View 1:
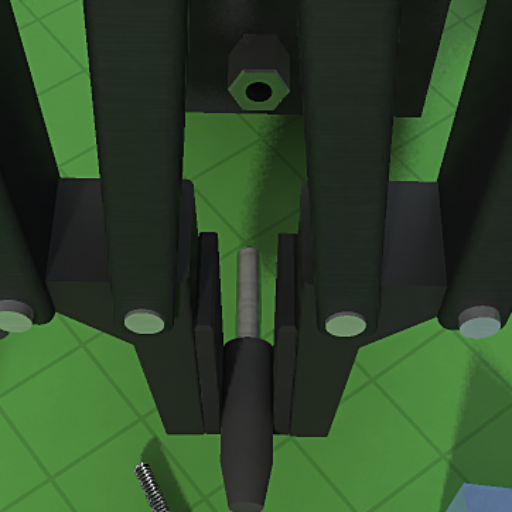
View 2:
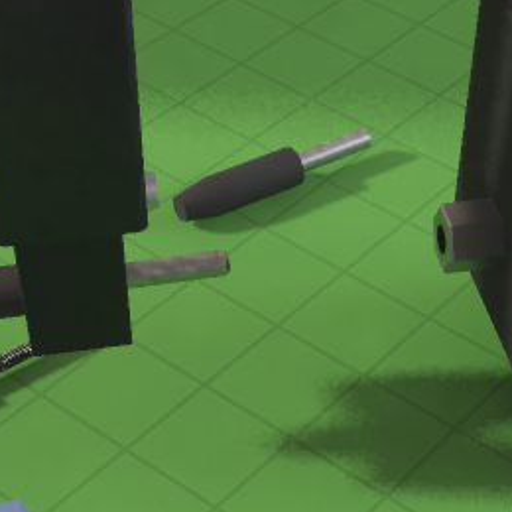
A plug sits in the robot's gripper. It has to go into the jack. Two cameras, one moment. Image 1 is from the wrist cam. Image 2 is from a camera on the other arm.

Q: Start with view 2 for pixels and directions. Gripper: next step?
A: Shift the plug 1.1 mm towards the camera. Then slide it straight in.
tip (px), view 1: (249, 251)
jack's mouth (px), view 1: (258, 91)
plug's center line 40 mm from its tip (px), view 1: (246, 483)
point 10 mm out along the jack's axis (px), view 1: (258, 135)
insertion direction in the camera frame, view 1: [0.02, -0.91, 0.42]
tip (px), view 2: (228, 262)
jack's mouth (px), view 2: (441, 239)
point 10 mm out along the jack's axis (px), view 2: (380, 246)
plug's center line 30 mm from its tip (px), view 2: (31, 288)
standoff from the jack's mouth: 34.0 mm
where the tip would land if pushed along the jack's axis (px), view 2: (439, 236)
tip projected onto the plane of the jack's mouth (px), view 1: (252, 93)
